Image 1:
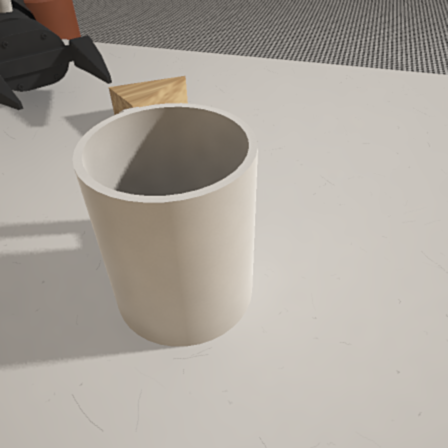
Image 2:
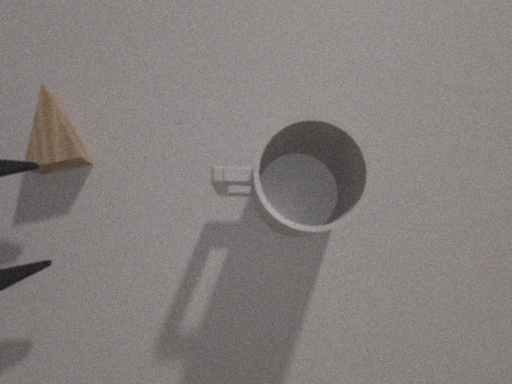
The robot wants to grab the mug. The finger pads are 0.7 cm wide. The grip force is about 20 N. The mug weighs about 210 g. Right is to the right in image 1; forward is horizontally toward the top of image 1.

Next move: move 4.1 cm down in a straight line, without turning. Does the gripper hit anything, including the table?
Yes
